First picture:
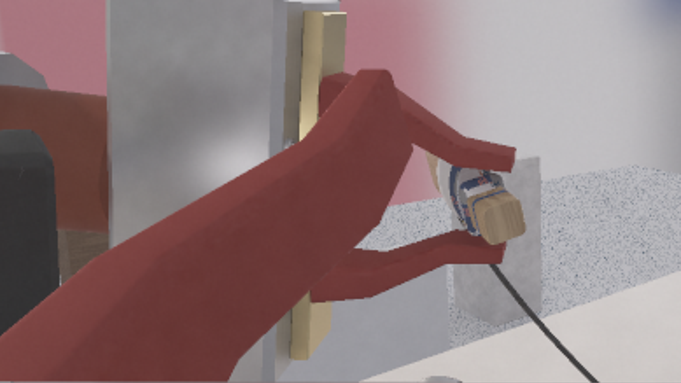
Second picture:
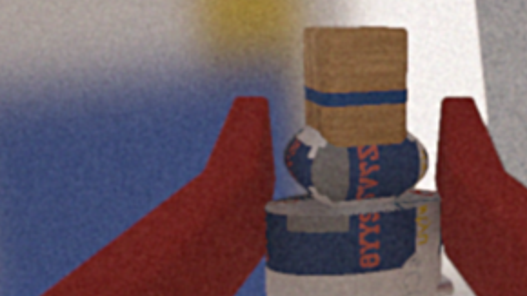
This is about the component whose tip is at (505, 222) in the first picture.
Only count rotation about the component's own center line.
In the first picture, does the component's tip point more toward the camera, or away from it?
Toward
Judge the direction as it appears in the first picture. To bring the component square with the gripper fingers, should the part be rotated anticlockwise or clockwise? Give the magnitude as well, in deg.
18° clockwise
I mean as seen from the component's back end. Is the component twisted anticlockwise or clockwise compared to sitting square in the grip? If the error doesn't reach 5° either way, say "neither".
Clockwise
